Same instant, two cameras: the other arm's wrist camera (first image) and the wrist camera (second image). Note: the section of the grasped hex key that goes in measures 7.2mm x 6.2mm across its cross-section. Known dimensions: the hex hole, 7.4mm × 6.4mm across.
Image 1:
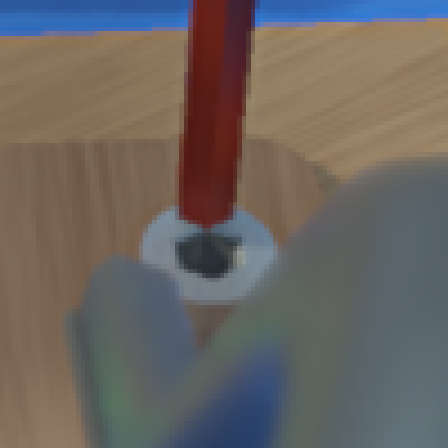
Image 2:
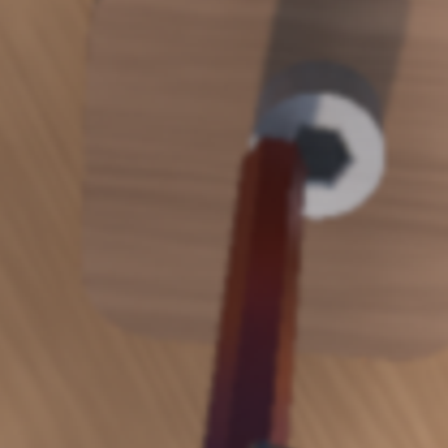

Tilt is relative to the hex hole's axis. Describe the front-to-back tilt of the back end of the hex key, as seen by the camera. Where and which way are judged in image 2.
Leaning away from the camera
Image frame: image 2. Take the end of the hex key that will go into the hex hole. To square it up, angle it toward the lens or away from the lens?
Away from the lens
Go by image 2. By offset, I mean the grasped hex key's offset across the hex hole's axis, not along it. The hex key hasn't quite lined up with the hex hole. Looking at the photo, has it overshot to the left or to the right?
It has overshot to the left.
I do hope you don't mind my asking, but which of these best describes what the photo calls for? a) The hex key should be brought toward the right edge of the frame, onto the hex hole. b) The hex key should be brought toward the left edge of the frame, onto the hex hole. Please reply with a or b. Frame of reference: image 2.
a
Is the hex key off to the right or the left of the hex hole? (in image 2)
It's off to the left.
